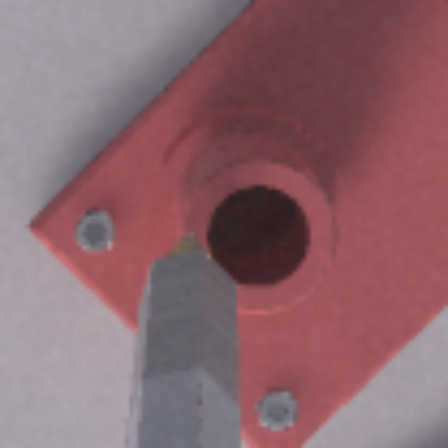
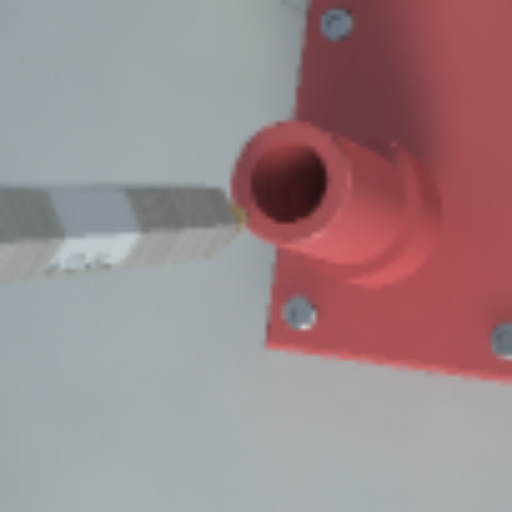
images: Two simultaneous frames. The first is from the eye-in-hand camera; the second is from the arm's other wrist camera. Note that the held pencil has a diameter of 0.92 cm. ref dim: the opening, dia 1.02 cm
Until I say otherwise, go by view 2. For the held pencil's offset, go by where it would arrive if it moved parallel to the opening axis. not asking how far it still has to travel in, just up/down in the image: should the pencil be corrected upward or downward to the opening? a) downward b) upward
b
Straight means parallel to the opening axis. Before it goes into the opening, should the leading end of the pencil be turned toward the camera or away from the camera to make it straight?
toward
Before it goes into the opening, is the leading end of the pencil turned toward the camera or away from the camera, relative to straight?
away
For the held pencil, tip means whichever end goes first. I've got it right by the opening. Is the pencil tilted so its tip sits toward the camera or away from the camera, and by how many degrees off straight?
Tip away from the camera, 7°
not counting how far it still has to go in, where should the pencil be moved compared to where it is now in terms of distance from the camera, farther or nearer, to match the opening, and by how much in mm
nearer, 4 mm
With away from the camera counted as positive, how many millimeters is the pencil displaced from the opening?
4 mm
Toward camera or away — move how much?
4 mm toward the camera.
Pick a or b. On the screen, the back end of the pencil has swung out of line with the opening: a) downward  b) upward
a
